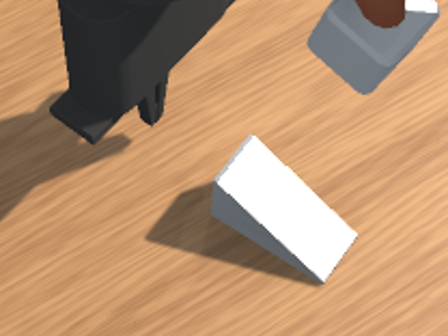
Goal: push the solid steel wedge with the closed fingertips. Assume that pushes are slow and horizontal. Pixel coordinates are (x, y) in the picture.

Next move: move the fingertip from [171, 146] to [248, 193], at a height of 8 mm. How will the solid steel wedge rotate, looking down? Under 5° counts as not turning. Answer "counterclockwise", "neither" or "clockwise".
neither

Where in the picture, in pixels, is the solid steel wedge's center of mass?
[270, 205]

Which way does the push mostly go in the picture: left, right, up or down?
right
